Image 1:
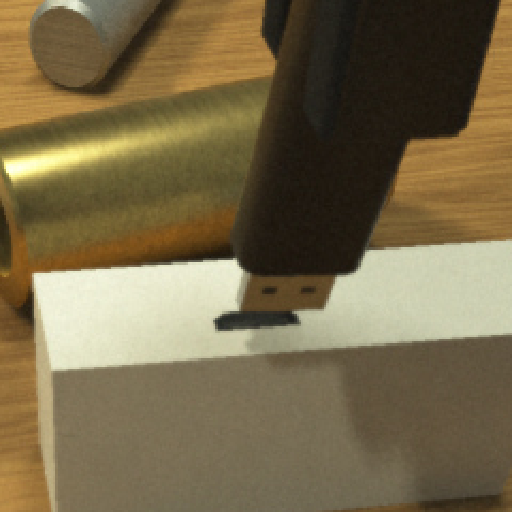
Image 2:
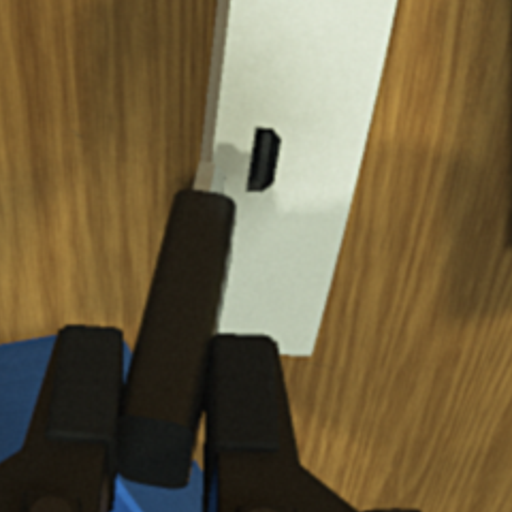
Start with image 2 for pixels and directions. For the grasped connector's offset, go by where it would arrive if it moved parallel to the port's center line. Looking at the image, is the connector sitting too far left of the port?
Yes
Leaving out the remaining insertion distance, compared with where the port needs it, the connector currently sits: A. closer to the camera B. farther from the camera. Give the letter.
A
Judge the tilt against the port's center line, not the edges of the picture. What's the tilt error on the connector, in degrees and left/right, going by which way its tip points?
8.5° right
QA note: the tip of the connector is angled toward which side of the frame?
Right
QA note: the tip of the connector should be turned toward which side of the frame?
Left
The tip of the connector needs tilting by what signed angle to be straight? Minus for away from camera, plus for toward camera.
-4.7°
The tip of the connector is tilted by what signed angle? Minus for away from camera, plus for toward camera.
+4.7°
